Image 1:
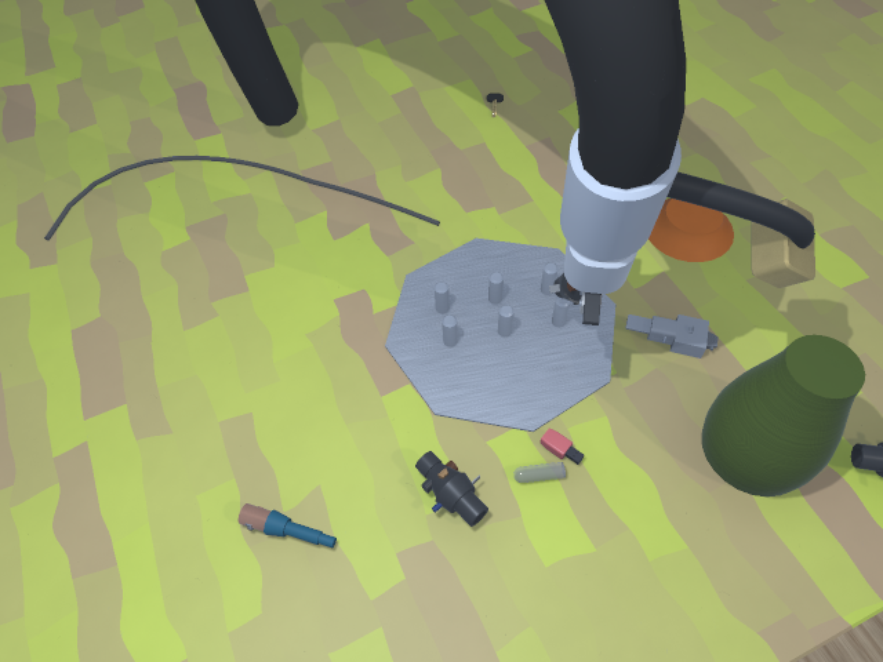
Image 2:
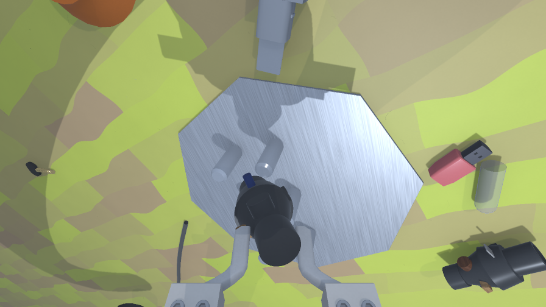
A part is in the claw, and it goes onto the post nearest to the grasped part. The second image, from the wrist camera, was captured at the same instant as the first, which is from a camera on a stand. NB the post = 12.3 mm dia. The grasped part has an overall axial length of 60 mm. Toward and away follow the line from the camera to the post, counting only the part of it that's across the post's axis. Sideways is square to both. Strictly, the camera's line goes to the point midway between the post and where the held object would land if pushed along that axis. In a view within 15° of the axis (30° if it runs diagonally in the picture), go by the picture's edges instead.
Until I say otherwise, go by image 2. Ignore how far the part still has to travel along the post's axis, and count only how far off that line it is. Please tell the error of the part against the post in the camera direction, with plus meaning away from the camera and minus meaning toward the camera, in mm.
+1.7 mm
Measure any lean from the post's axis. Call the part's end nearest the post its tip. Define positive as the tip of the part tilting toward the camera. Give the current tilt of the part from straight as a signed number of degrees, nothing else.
-31
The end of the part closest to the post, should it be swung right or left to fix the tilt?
It should be swung right.
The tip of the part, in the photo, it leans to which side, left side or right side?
left
